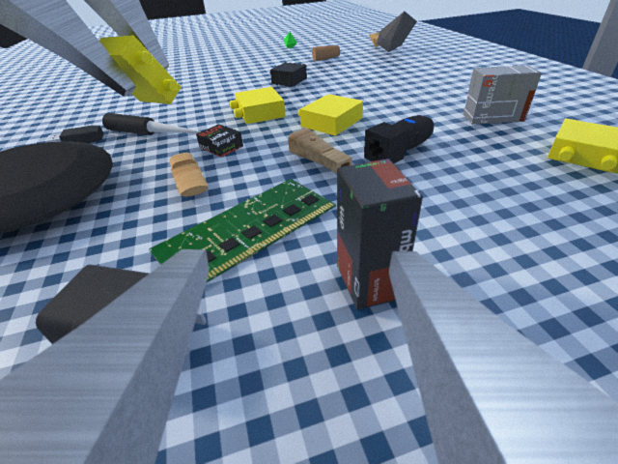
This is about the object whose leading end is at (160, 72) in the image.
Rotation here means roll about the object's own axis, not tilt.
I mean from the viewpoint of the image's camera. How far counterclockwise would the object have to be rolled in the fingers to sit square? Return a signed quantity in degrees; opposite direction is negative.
-21
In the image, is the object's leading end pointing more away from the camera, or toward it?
toward
